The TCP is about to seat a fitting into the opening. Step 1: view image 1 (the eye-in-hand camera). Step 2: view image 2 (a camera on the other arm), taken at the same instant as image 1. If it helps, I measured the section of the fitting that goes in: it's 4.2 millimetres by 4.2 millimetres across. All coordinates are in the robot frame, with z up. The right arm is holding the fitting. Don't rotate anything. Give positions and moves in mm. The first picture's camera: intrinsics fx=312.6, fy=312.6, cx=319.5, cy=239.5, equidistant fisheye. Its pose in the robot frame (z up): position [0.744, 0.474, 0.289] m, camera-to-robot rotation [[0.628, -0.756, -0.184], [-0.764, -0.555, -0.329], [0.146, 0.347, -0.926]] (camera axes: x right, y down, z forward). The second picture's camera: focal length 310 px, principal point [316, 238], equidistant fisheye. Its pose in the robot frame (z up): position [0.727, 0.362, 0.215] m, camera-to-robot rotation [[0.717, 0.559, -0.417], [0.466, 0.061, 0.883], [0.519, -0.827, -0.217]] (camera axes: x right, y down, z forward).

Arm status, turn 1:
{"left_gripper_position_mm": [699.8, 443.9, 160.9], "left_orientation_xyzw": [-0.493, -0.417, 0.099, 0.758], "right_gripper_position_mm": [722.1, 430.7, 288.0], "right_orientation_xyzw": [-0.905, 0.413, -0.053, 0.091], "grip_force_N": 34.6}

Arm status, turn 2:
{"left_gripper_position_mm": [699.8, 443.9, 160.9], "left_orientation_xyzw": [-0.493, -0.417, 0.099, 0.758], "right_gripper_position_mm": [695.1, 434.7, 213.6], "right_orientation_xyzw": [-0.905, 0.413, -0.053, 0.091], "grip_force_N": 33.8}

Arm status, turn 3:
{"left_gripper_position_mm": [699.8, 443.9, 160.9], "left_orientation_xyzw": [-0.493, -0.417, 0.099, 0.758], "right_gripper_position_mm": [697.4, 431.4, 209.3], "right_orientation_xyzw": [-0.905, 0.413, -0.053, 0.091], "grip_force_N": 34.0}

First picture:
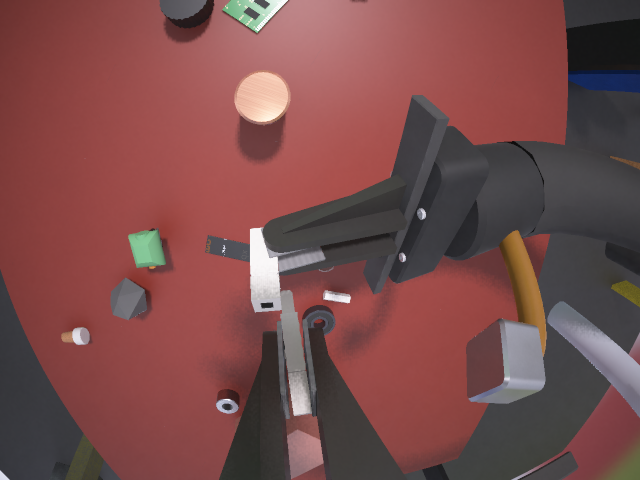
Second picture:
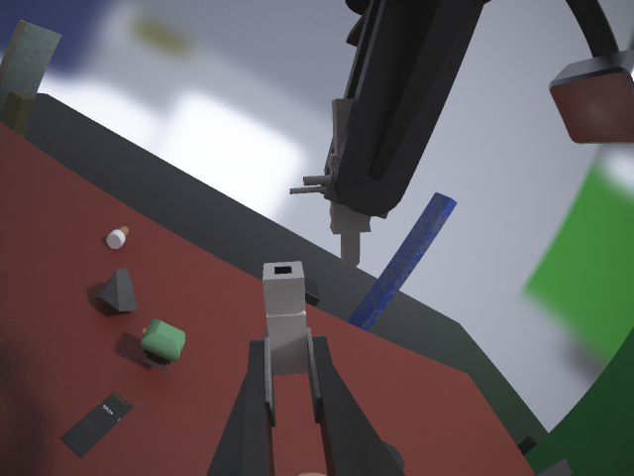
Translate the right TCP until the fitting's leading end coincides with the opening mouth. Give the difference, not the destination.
[-14.8, -2.5, -12.8]
